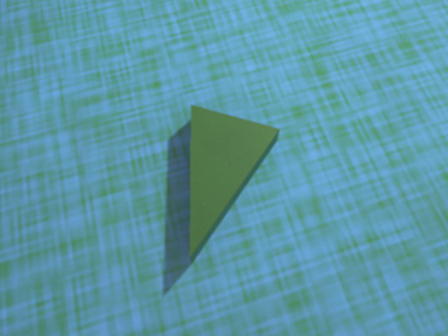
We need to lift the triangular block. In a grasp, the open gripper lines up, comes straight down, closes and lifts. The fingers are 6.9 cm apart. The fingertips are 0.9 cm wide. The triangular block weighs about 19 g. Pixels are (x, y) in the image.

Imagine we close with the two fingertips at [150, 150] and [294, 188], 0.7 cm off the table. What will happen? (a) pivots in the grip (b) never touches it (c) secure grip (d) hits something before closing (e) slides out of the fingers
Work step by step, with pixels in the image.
Way in: clear.
The fingers overlap it by 0.7 cm from their tips.
Width at the pads: 3.0 cm
Once gripped, the pads press on it about 20° from head-on.
Weight: about 19 g
Center of mass: [221, 164], 0.2 cm horizontally from the middle of where it's gripped
The pads can hold that.
Answer: c
